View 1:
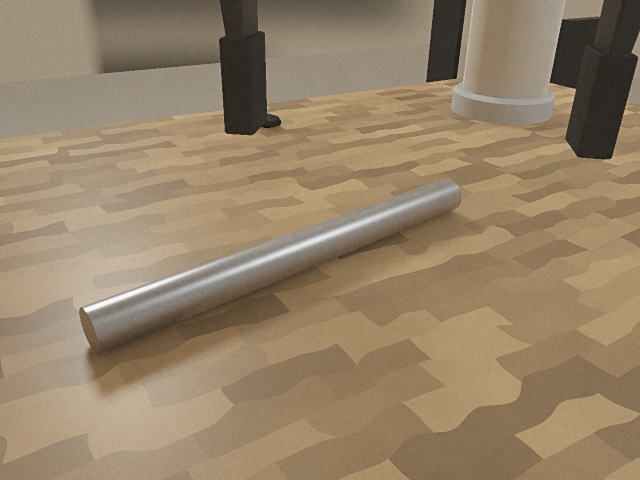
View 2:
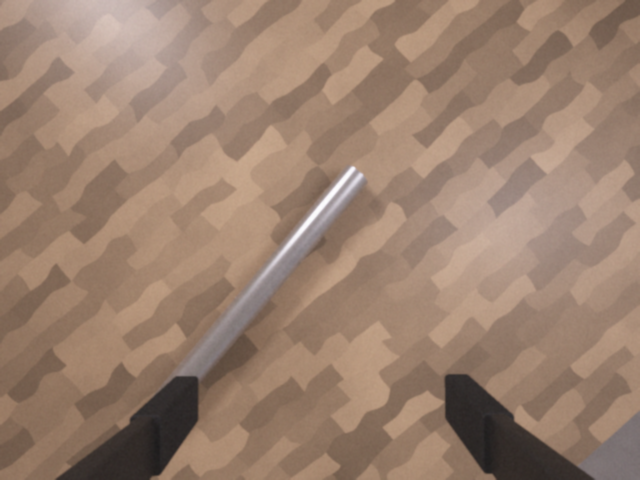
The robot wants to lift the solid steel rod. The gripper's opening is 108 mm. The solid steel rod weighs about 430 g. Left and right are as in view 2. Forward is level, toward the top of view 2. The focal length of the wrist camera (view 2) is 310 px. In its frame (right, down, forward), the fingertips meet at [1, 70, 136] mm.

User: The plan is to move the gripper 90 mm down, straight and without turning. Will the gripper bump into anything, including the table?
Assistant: Yes

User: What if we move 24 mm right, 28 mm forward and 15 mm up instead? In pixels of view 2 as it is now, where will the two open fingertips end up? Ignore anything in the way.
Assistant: [245, 346] and [519, 345]

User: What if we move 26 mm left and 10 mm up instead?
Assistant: [124, 411] and [389, 409]

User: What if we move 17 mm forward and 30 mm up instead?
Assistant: [164, 391] and [479, 389]

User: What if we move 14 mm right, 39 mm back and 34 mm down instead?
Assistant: [247, 439] and [444, 437]
